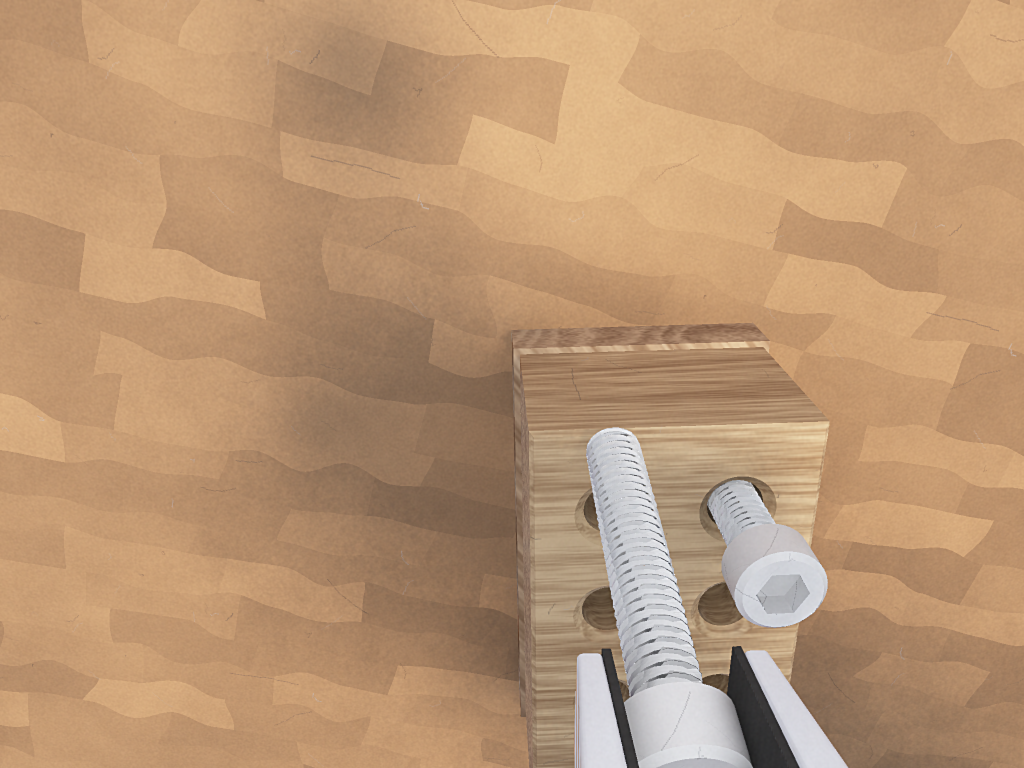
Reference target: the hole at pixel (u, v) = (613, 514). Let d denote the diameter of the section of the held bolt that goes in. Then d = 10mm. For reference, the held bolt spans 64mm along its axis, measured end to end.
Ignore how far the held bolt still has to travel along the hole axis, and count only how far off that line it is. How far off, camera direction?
16 mm too close to the camera.

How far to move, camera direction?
16 mm away from the camera.

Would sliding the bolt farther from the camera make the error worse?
No

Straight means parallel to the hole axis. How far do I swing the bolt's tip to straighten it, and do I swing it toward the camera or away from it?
10°, away from the camera

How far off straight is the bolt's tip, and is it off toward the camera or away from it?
10°, toward the camera

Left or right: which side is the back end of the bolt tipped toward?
Left
